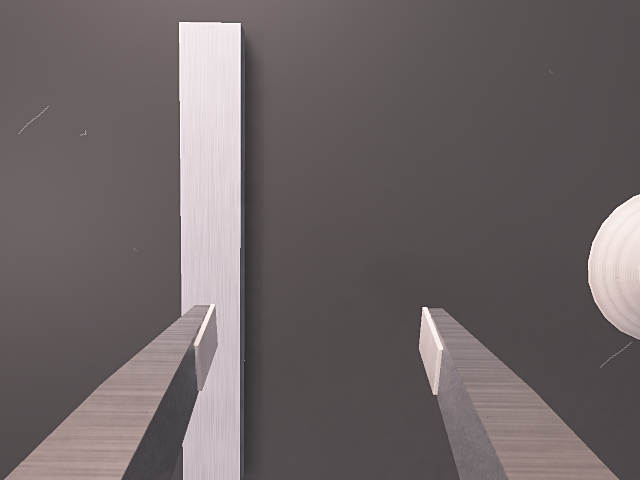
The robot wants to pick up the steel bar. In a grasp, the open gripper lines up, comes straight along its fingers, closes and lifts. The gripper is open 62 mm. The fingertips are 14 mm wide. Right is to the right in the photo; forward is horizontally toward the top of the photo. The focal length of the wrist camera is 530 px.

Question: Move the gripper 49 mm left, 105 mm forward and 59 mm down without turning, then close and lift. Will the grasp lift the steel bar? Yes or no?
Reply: No
